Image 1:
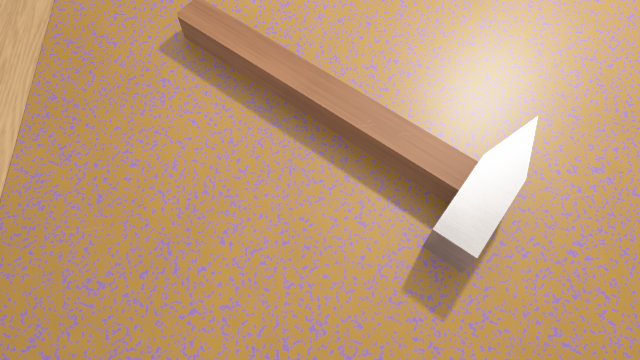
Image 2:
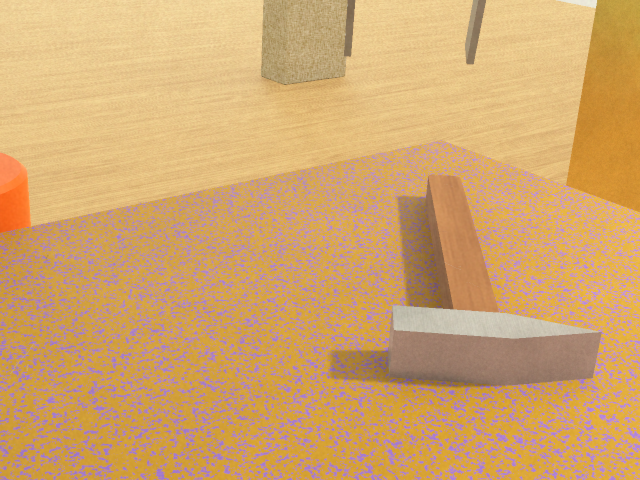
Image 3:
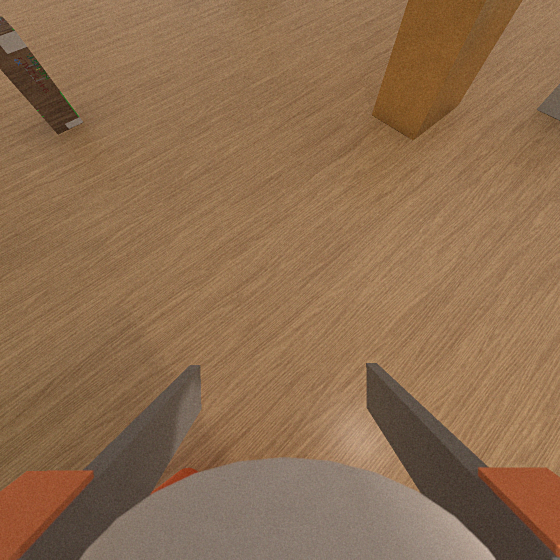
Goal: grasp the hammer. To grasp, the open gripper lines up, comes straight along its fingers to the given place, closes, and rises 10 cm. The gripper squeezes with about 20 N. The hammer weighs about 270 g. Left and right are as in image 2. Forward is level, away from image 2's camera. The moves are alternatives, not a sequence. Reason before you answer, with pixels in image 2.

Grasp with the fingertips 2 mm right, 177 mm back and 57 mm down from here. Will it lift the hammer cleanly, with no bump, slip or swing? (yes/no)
Open fingertips: (356, 201) and (498, 211)
Their height above the table: -5 mm
Way in: a finger hits the table at (349, 202).
Answer: no

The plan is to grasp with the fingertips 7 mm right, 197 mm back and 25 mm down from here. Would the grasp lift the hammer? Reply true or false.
Open fingertips: (371, 163) and (521, 173)
Their height above the table: 26 mm
Way in: clear.
Between the pads: nothing. They close 6 mm short of it.
Answer: false
